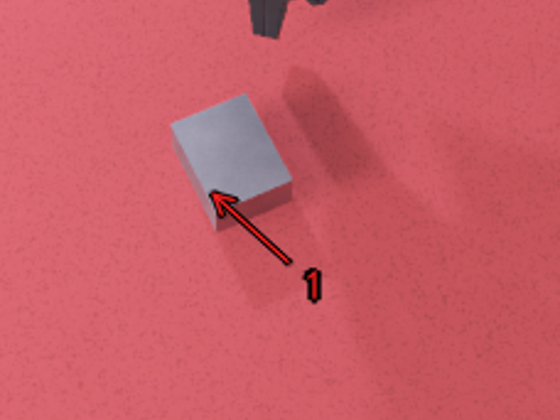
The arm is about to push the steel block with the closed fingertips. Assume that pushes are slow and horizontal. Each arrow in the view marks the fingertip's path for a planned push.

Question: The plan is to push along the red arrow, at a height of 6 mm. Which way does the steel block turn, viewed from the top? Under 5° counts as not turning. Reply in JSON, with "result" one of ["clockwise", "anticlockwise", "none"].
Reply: {"result": "clockwise"}
